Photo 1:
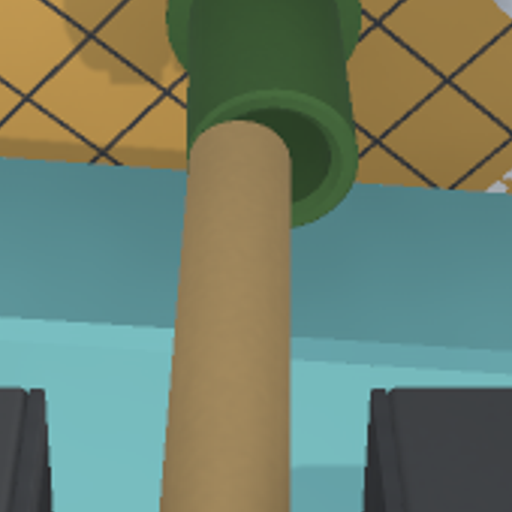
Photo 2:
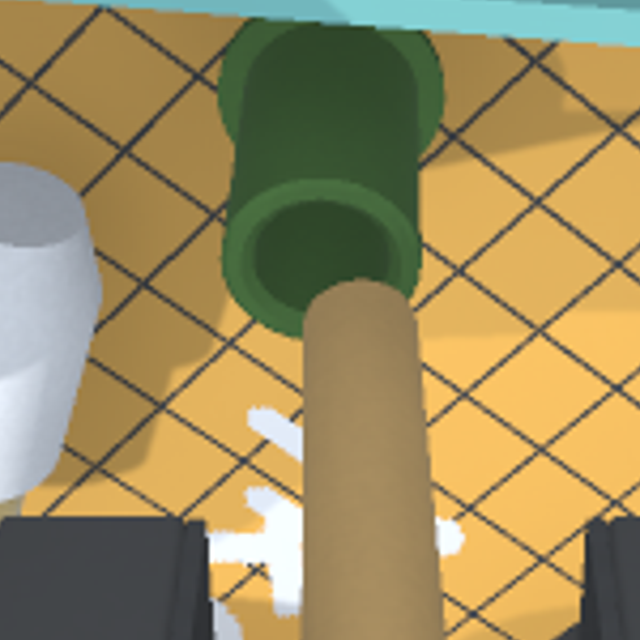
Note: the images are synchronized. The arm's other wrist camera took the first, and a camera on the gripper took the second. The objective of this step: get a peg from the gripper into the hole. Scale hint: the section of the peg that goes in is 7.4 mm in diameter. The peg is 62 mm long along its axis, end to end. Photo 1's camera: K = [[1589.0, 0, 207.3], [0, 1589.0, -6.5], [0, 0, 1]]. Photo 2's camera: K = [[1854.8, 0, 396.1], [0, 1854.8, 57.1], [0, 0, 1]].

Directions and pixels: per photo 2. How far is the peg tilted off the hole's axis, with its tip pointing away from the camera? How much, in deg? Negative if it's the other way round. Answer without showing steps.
2.9
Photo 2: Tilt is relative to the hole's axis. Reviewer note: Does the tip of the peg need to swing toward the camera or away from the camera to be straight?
The tip needs to swing 2.9° toward the camera.
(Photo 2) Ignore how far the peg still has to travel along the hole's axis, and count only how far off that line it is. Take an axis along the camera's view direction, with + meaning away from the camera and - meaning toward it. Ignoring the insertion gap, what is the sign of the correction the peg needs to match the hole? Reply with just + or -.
-
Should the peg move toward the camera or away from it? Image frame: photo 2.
toward
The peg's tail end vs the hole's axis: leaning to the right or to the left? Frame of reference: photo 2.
Right
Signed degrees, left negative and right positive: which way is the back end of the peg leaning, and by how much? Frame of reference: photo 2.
+2.3°
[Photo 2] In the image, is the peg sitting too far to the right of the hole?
Yes
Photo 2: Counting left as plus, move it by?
2.7 mm
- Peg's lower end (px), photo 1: [239, 161]
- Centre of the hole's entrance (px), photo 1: [272, 165]
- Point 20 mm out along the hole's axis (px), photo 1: [283, 345]
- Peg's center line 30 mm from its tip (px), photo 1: [226, 485]
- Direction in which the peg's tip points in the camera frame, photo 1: [0.04, -0.53, 0.84]
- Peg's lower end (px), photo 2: [360, 328]
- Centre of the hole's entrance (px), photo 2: [321, 266]
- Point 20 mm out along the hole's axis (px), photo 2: [308, 477]
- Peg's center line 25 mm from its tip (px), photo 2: [372, 604]
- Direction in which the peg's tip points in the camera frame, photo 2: [-0.04, -0.45, 0.89]
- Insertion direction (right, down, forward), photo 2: [0.00, -0.49, 0.87]
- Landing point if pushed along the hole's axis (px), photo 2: [361, 298]
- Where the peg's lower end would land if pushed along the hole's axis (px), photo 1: [238, 136]
